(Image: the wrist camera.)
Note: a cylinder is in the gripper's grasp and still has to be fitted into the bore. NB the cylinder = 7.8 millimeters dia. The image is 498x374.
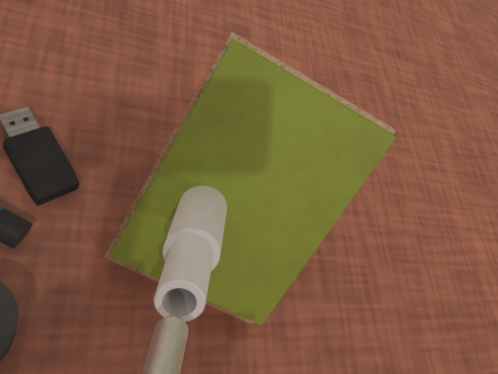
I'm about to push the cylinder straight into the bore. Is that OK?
Yes. It's lined up and straight, so push it straight in.
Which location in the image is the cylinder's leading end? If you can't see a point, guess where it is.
(175, 316)
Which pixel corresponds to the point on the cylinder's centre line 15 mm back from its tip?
(163, 365)
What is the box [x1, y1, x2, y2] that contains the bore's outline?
[162, 288, 196, 316]
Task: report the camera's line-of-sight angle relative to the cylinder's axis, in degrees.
42°
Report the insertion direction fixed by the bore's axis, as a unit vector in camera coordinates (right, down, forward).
[-0.05, -0.31, 0.95]
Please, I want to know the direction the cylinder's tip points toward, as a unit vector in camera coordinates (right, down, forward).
[-0.05, -0.31, 0.95]
